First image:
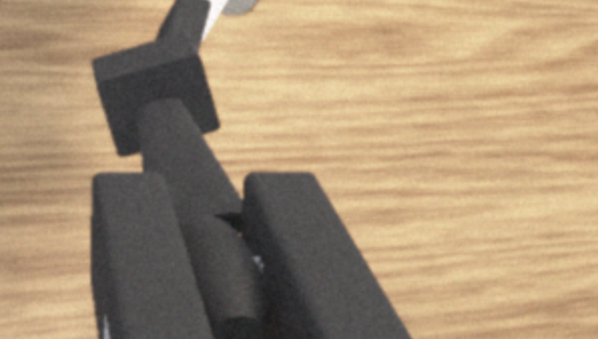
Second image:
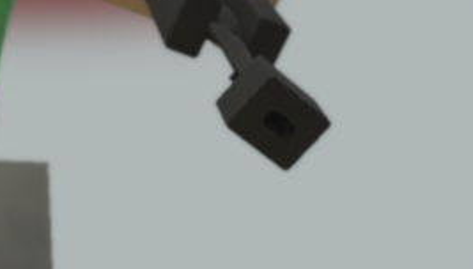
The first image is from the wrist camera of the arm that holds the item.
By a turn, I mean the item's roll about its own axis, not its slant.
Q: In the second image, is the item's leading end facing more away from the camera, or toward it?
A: Toward

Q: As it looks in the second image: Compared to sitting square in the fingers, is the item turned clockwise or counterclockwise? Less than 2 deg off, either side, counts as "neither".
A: Clockwise
